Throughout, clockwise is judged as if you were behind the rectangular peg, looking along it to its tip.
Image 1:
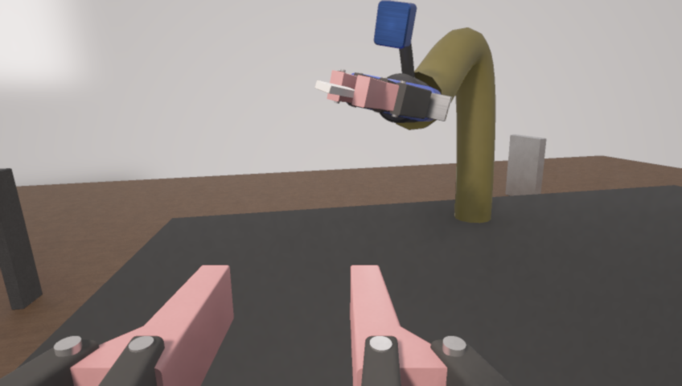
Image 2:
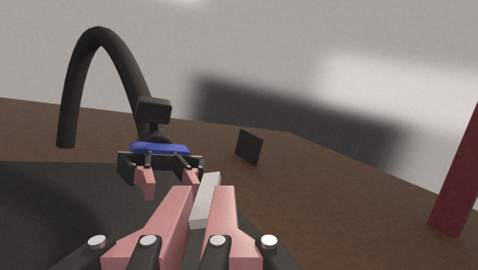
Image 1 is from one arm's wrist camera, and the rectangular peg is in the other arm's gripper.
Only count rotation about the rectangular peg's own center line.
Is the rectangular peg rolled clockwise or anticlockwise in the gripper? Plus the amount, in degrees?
anticlockwise, 8°
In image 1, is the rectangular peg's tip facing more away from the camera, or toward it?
toward
